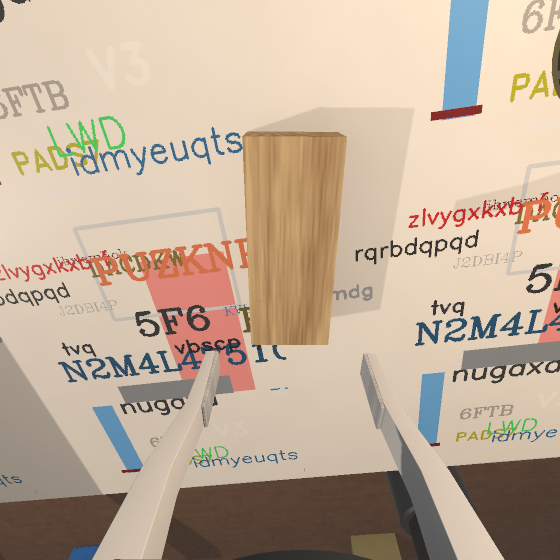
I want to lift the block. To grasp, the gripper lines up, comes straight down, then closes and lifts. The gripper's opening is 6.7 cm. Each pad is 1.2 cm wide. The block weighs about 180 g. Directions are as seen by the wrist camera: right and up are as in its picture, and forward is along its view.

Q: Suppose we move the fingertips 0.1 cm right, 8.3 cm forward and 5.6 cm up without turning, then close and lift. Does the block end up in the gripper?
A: Yes

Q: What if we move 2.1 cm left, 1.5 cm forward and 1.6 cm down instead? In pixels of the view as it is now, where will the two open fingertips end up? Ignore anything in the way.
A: (184, 385) and (314, 386)

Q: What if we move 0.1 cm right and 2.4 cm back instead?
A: (211, 376) and (378, 378)
